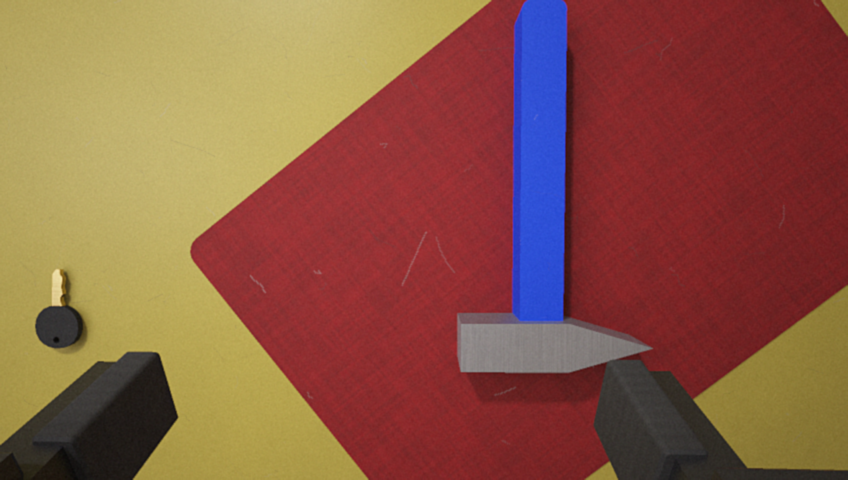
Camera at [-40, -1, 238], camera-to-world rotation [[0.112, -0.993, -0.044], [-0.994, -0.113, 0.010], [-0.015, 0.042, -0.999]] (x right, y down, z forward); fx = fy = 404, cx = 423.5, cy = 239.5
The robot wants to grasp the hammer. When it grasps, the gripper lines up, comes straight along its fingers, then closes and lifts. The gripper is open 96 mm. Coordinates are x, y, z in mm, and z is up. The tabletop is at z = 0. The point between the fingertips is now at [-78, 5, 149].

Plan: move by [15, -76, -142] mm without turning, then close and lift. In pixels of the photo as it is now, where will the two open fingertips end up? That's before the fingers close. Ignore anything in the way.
[462, 275] and [630, 277]

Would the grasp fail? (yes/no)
no

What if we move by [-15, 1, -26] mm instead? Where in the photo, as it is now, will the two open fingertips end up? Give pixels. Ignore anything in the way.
[220, 400] and [552, 406]

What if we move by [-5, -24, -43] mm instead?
[323, 354] and [614, 359]

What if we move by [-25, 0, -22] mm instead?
[213, 438] and [554, 445]

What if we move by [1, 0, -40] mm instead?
[250, 334] and [546, 339]

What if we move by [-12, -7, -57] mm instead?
[285, 356] and [548, 361]

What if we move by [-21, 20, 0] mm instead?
[75, 467] and [496, 476]
